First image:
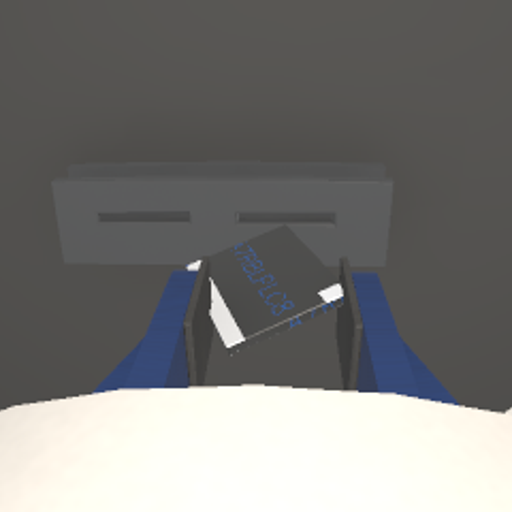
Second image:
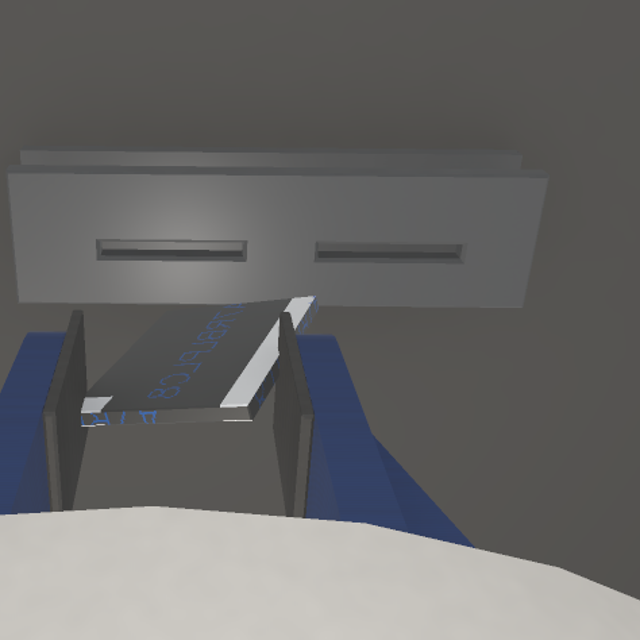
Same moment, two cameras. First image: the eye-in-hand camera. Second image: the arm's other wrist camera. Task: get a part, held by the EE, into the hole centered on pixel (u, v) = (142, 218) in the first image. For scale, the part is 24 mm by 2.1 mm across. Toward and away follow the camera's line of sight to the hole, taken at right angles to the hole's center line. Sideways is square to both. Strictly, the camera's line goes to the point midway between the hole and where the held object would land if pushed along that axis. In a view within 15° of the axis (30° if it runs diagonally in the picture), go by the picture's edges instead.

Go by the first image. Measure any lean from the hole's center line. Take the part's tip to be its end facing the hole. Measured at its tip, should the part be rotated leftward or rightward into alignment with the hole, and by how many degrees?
Rightward, 19°

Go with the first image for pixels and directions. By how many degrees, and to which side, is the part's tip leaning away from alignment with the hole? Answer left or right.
19 degrees, left

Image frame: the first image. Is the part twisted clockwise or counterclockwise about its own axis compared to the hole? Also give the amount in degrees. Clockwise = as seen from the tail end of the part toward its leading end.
16° counterclockwise

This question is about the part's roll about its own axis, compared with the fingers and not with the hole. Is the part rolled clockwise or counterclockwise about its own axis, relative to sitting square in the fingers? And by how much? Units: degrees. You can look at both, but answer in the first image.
16° counterclockwise

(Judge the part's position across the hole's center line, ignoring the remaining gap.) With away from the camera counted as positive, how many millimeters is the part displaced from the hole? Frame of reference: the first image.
-11.6 mm

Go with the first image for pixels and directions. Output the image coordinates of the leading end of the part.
(237, 248)

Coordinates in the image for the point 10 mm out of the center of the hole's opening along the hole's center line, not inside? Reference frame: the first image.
(133, 234)

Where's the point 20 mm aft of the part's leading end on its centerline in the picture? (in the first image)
(267, 291)

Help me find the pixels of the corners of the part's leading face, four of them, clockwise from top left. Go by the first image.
(186, 265), (285, 224), (287, 231), (189, 273)

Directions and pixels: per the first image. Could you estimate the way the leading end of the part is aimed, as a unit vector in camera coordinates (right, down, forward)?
[-0.35, -0.42, 0.84]

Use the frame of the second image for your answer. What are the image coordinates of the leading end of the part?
(240, 309)

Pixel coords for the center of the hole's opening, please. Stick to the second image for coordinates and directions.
(390, 252)

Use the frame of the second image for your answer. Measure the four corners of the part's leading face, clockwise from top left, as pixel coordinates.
(167, 310), (316, 295), (319, 308), (170, 322)

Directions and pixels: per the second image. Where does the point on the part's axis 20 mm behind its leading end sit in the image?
(191, 370)

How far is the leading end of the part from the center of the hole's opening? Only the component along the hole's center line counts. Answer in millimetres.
20.4 mm

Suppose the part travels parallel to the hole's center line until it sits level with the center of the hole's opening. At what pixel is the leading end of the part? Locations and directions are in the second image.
(234, 258)

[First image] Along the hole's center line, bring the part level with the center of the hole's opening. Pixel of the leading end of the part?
(243, 214)
